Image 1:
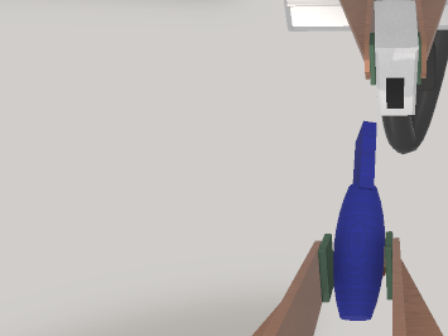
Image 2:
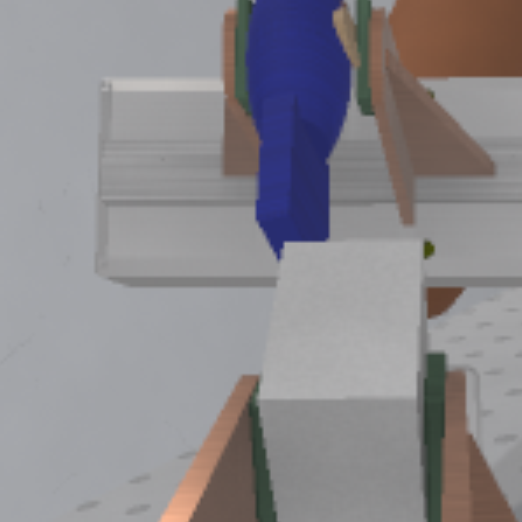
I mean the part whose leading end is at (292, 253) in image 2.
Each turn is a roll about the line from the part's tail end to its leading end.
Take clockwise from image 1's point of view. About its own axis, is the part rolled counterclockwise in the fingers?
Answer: no
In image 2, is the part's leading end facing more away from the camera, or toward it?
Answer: toward
